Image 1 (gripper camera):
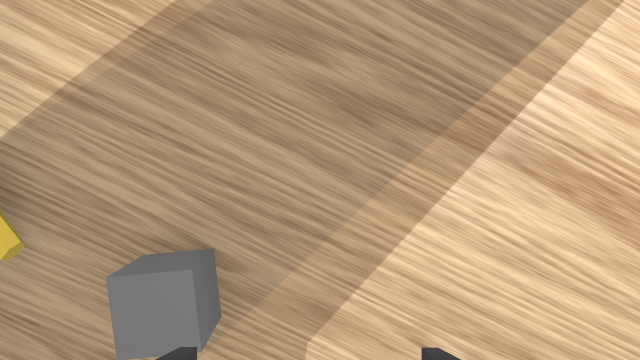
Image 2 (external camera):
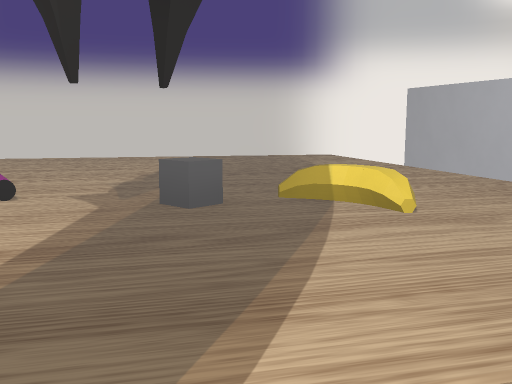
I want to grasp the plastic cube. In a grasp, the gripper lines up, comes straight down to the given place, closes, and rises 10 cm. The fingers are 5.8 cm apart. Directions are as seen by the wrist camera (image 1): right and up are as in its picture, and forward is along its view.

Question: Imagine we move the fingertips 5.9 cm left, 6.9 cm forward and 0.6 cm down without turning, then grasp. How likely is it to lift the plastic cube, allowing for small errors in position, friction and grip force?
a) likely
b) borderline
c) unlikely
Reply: a

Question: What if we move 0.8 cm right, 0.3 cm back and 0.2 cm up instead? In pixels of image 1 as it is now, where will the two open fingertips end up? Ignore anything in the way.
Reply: (224, 351) and (456, 352)

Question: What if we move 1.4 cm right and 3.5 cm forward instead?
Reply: (270, 308) and (436, 309)

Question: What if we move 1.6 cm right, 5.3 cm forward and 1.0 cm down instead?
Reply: (279, 317) and (425, 318)

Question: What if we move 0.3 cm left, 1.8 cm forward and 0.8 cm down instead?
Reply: (205, 351) and (395, 351)

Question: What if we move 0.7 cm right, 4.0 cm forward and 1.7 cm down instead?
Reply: (252, 350) and (412, 350)
